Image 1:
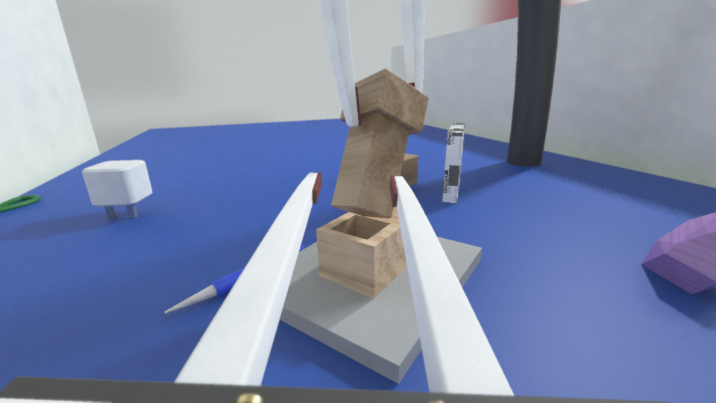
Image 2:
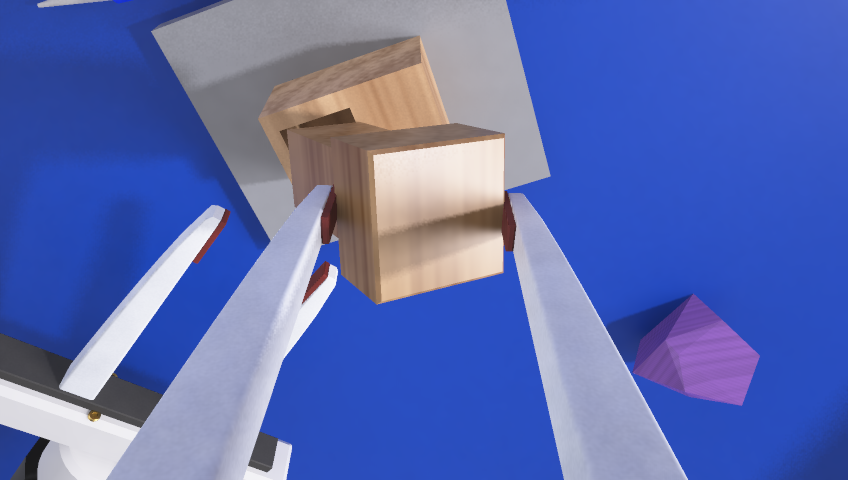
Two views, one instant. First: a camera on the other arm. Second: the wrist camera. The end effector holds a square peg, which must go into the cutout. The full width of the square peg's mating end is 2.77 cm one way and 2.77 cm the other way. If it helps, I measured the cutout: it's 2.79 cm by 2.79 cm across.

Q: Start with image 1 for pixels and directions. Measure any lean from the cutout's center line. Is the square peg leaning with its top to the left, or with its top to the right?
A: Top to the right
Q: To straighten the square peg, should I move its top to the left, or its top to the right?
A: Top to the left
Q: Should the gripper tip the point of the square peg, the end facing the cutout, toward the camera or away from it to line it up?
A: Away from it
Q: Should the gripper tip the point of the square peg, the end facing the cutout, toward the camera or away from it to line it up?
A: Away from it
